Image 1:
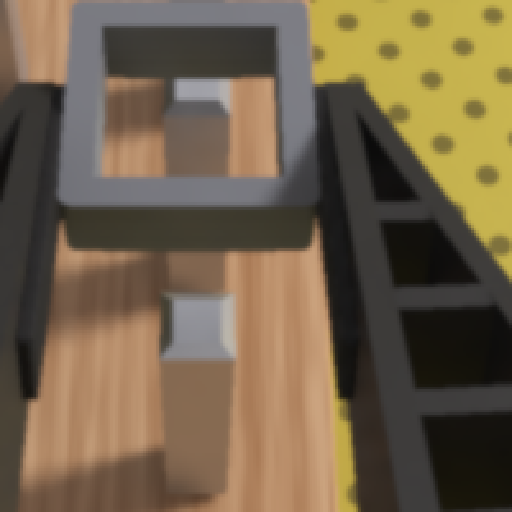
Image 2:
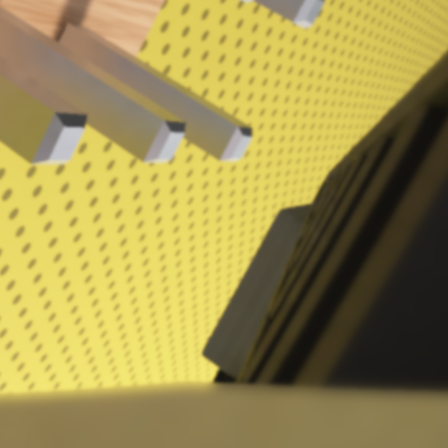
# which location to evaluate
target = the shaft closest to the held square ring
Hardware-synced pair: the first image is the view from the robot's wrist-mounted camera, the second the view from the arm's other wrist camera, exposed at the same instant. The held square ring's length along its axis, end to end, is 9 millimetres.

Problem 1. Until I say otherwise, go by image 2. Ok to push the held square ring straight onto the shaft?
Yes. It's lined up and straight, so slide it straight on.
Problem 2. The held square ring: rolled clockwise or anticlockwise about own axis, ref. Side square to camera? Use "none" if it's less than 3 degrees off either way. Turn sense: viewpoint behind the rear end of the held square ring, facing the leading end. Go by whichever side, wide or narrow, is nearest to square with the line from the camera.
Anticlockwise
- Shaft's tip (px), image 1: (197, 321)
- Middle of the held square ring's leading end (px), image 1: (189, 149)
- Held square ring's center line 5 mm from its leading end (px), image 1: (189, 121)
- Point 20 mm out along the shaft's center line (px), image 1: (197, 243)
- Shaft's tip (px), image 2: (67, 144)
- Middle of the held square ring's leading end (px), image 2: (269, 272)
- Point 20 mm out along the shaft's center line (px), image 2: (165, 212)
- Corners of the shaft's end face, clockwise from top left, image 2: (64, 127), (85, 128), (69, 160), (48, 160)
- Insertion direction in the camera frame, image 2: [-0.82, -0.50, 0.28]
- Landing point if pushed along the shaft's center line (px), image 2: (72, 140)
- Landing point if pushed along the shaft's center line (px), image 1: (191, 312)
